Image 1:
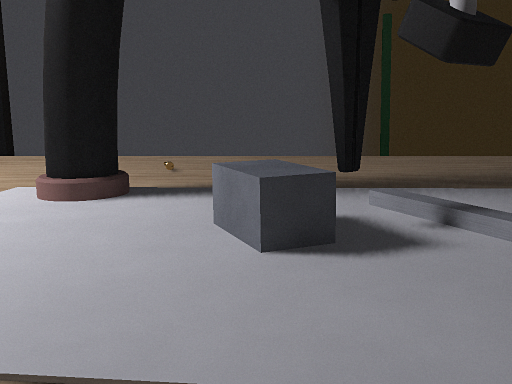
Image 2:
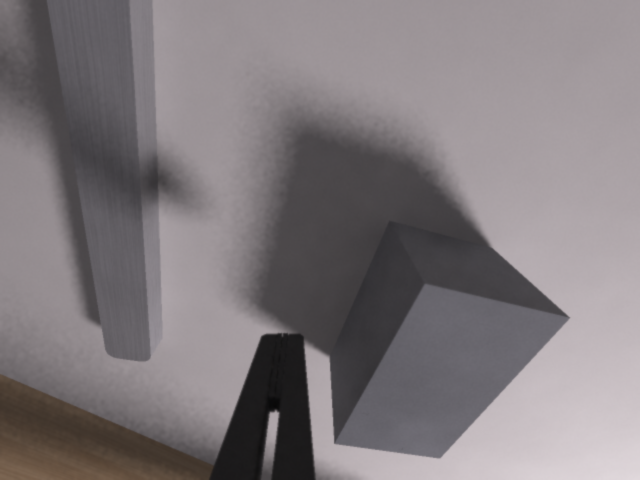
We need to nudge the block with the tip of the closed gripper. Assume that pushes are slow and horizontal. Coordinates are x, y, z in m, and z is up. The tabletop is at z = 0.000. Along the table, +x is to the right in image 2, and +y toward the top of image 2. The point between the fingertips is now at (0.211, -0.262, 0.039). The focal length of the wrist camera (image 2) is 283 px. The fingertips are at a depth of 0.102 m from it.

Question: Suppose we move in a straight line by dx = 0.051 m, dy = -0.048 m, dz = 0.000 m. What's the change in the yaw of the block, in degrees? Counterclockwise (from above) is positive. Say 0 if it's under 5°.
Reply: 37
